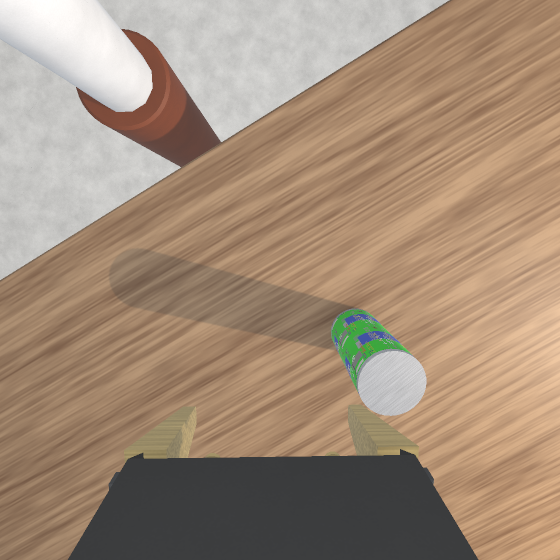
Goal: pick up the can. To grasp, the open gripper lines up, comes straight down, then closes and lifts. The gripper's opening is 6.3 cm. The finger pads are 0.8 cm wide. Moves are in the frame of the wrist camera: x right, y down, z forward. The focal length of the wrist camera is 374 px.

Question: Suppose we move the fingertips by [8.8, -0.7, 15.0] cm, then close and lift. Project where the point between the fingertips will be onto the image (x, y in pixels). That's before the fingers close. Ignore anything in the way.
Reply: [384, 339]

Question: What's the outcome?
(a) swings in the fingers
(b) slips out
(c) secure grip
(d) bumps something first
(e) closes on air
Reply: b

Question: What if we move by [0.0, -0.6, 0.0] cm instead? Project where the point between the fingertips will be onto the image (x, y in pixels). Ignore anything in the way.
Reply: [272, 398]

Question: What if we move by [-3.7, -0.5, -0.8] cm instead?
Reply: [178, 408]

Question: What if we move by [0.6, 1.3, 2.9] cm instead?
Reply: [285, 419]

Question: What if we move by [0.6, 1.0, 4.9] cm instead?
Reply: [285, 399]

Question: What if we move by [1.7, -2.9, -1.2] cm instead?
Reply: [315, 349]

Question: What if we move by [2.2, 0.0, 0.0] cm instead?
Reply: [326, 413]

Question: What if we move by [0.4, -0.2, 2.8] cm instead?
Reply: [281, 389]
